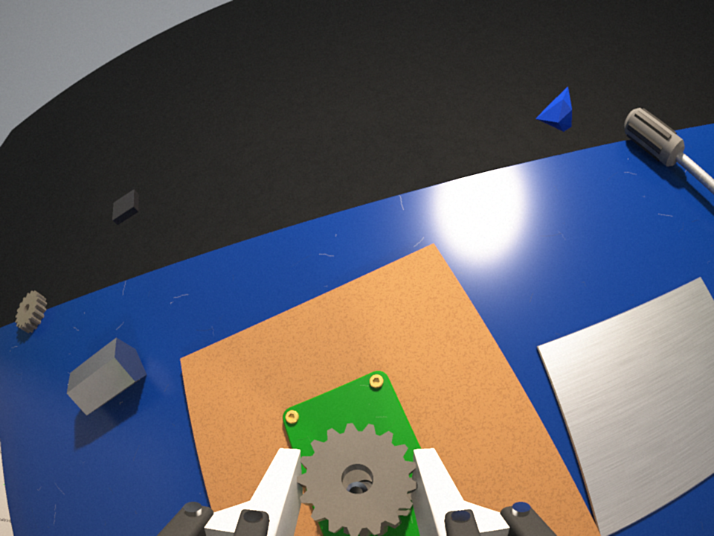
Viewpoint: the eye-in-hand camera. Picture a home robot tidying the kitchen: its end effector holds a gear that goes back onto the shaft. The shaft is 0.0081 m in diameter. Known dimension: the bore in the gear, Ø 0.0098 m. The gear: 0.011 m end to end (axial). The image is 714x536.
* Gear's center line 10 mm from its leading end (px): (357, 479)
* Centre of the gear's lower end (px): (357, 483)
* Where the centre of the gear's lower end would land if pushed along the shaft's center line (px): (360, 483)
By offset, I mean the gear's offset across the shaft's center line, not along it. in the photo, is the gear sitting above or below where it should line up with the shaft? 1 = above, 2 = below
1
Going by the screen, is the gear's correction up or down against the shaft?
The correction is down on the screen.
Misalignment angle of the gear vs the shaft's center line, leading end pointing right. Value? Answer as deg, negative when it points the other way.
-12.3
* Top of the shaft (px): (355, 492)
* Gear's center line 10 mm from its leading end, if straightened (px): (350, 483)
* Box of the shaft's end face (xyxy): [349, 486, 362, 499]
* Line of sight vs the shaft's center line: 12.6 degrees
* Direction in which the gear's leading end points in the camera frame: [0.00, 0.65, 0.76]
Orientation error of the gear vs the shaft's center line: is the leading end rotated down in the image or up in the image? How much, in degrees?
Down, 7.5 degrees
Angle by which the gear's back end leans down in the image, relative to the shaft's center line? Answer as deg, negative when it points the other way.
-7.5
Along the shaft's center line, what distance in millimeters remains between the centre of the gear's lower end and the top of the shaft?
Can't tell exactly from nearly end-on: roughly 0 to 8 mm. A side view would help.
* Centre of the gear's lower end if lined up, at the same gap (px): (352, 493)
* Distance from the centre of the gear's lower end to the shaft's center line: 3.7 mm
